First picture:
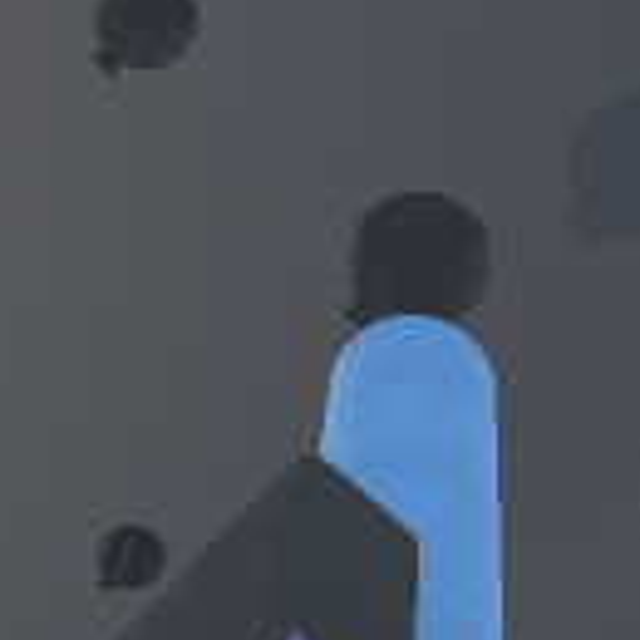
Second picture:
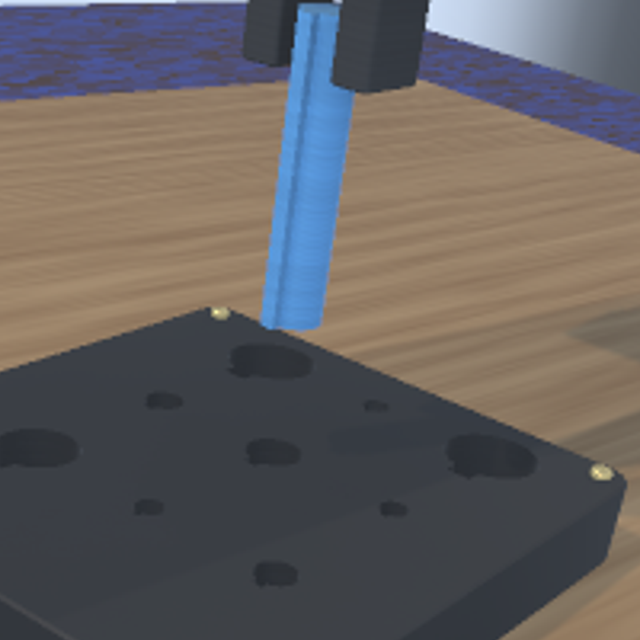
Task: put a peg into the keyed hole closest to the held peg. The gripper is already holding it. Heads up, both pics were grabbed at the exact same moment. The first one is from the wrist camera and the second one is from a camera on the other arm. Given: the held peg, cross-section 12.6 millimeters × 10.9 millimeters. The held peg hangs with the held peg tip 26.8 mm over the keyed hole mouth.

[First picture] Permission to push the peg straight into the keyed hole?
Yes. It's lined up and straight, so slide it straight in.
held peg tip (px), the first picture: (412, 393)
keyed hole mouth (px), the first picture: (420, 260)
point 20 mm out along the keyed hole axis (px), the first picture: (414, 355)
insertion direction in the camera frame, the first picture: [0.01, -0.23, 0.97]
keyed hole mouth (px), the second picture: (273, 451)
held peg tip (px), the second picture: (291, 318)
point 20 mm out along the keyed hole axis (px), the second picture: (286, 353)
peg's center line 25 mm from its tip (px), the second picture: (309, 180)
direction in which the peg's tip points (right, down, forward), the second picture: [-0.12, 0.85, 0.52]
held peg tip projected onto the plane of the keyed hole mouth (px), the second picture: (273, 451)
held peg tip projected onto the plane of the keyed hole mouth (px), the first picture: (420, 260)
